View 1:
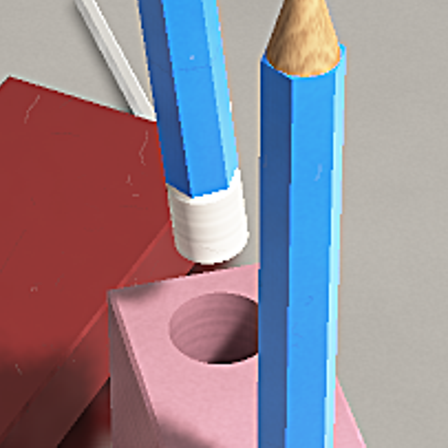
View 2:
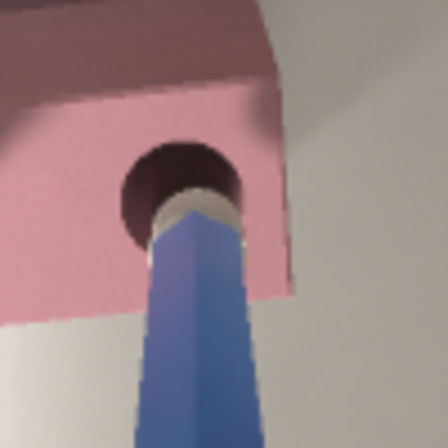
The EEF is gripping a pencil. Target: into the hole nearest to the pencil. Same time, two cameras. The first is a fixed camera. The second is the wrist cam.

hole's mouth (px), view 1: [220, 328]
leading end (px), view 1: [212, 242]
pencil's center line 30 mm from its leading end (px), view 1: [188, 82]
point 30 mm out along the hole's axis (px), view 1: [220, 167]
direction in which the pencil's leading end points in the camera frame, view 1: [0.08, 0.79, 0.60]
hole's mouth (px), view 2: [182, 203]
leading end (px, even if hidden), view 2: [197, 233]
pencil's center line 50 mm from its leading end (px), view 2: [199, 349]
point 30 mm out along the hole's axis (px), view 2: [188, 286]
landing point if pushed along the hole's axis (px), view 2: [193, 194]
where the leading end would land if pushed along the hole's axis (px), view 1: [212, 322]
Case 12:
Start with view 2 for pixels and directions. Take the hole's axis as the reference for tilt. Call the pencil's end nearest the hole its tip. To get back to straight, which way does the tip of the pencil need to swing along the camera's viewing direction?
Toward the camera
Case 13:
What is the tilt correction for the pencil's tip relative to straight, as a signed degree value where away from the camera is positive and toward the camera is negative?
-6°
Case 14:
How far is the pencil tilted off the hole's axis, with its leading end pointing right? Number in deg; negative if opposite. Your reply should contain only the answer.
1
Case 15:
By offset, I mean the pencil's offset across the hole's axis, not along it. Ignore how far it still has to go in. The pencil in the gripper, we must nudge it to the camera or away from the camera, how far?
Away from the camera, 0.8 mm.
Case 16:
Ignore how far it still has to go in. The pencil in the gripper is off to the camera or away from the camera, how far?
To the camera, 0.8 mm.
